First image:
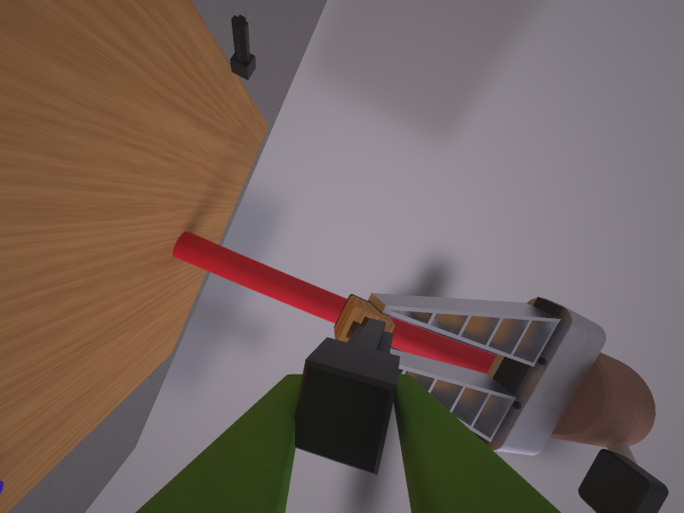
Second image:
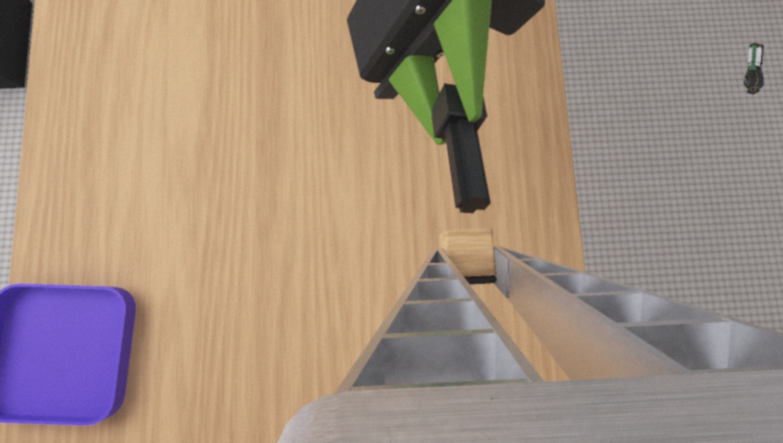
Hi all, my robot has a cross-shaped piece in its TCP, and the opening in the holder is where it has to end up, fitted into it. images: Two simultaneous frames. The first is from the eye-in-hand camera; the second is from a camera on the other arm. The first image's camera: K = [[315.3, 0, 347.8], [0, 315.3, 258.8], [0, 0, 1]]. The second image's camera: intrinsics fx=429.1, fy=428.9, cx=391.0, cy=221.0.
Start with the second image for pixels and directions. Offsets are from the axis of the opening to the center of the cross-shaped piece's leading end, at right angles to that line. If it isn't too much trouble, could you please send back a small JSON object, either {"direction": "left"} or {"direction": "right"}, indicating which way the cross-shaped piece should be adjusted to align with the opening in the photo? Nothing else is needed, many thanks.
{"direction": "left"}

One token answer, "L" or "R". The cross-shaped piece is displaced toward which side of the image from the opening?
R

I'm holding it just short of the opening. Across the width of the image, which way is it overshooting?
To the right.

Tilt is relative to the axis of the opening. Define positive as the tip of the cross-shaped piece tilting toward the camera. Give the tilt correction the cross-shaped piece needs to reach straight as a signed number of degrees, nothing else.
-16.9

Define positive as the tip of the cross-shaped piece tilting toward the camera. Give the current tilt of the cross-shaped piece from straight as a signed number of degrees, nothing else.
16.9

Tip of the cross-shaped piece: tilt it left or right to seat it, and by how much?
Left by 4.1°

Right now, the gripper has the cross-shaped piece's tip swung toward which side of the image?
Right
